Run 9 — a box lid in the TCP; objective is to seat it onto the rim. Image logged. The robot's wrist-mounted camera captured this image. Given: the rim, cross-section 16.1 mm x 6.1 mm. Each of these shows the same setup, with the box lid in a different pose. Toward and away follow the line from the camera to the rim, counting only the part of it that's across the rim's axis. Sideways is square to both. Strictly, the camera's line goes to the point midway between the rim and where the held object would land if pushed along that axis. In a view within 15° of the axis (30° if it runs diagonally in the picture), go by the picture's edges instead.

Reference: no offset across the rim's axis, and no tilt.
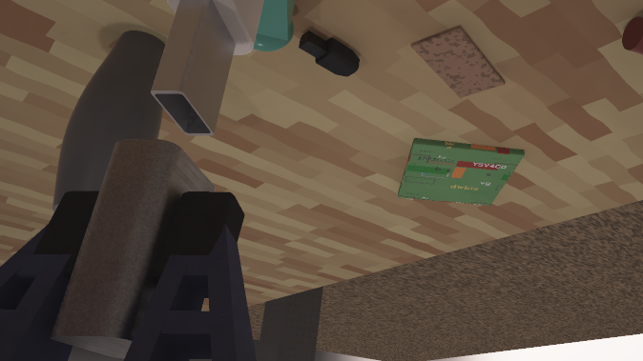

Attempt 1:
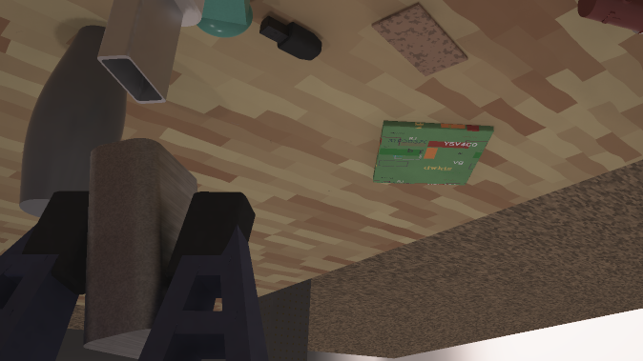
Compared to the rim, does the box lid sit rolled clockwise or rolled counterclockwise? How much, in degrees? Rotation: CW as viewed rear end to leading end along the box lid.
0.0°
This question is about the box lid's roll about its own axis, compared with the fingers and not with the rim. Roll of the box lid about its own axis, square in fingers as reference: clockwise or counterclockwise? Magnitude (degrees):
Clockwise, 0.4°

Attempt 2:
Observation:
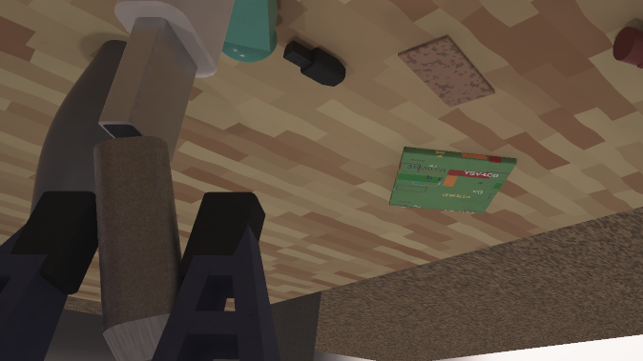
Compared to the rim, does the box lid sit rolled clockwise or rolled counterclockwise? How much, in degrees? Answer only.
Clockwise, 20.6°
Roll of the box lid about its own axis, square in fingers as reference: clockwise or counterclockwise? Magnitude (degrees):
Clockwise, 20.6°

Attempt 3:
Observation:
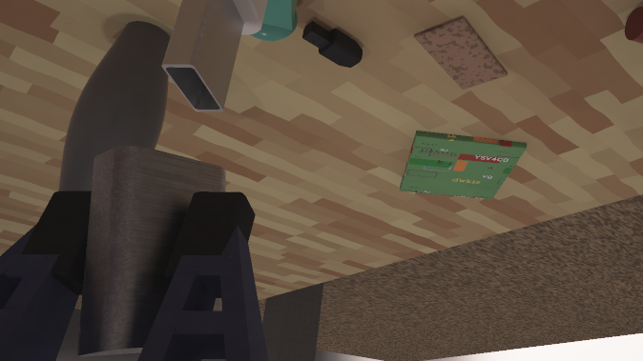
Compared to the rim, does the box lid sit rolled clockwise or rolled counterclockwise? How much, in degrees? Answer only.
Counterclockwise, 30.0°
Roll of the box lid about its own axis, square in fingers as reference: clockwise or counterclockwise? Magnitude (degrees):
Counterclockwise, 29.4°

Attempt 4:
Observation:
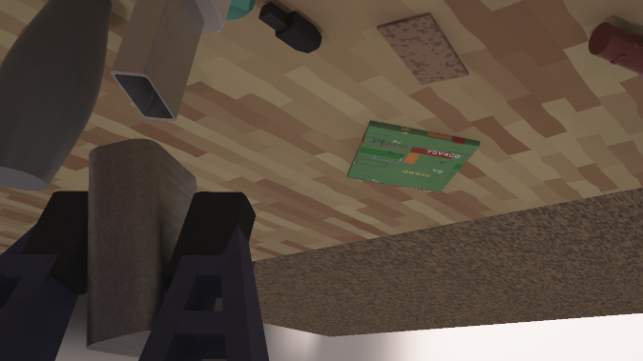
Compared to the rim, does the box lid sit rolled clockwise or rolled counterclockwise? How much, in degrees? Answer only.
Counterclockwise, 7.2°
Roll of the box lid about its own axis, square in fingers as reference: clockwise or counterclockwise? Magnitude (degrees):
Clockwise, 0.2°

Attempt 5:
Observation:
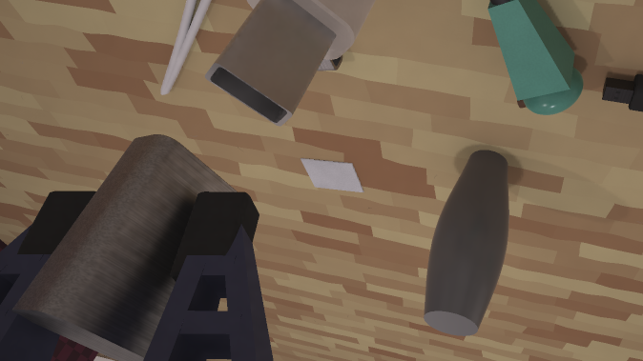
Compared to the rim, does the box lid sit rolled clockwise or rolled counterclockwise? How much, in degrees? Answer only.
Clockwise, 23.8°
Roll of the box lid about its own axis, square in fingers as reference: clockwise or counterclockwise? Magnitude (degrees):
Counterclockwise, 25.3°

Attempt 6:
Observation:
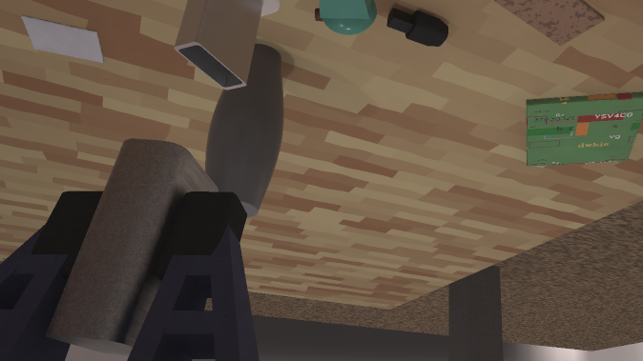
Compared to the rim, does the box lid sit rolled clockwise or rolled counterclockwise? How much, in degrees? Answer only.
Clockwise, 21.8°
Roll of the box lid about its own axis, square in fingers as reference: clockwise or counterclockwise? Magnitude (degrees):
Clockwise, 3.0°
